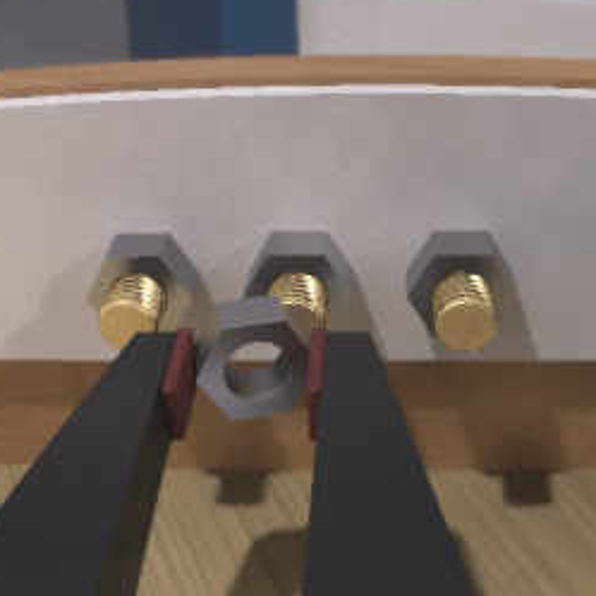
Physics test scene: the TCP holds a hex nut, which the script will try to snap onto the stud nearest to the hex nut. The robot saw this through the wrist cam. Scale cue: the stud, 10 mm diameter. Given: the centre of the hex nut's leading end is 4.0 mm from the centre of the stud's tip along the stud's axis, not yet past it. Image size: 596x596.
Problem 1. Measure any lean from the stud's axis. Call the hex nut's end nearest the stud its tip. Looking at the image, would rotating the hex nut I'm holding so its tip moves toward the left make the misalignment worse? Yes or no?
Yes
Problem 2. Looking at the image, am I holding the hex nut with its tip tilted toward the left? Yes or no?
Yes
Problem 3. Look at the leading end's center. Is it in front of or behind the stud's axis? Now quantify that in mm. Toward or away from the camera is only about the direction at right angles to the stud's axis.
behind, 1.6 mm
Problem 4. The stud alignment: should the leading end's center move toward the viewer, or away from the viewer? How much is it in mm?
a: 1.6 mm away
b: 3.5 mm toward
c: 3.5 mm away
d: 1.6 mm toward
d
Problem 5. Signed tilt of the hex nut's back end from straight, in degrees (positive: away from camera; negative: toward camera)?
-6°
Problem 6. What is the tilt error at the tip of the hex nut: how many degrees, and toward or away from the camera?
6° away from the camera
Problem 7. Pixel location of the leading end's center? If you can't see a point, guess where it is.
(250, 343)
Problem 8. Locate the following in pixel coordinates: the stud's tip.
(293, 327)
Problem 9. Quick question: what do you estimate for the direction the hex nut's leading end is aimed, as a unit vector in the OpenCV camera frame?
[-0.25, -0.51, 0.82]
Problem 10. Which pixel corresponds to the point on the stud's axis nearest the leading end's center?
(291, 342)
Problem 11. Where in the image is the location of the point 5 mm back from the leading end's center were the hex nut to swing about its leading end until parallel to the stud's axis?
(246, 362)
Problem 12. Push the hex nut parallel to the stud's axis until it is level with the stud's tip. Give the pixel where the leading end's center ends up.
(253, 328)
